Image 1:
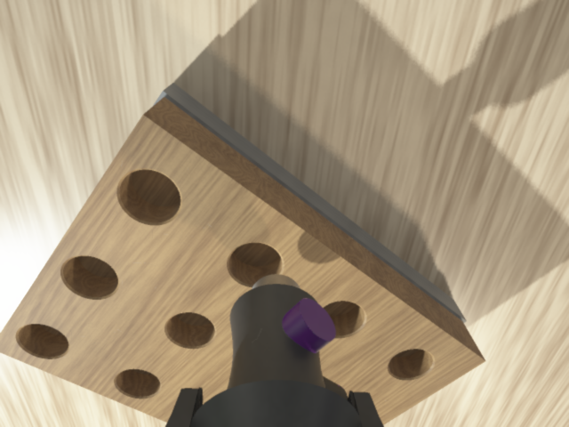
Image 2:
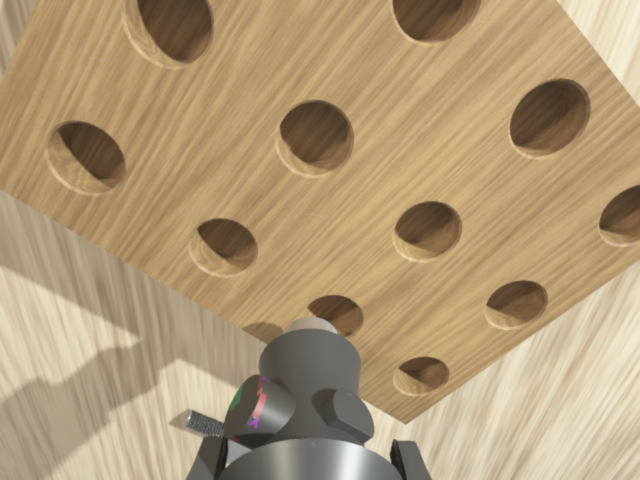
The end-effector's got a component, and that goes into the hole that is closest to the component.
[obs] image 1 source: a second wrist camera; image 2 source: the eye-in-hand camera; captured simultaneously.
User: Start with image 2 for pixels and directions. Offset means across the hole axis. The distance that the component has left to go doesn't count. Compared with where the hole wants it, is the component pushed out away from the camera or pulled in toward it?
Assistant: Pulled in

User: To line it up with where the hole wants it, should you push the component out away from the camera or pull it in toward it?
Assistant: Push out

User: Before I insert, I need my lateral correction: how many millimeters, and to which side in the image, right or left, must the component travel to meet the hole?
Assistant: 8.2 mm, right

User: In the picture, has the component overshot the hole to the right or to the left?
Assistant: It has overshot to the left.
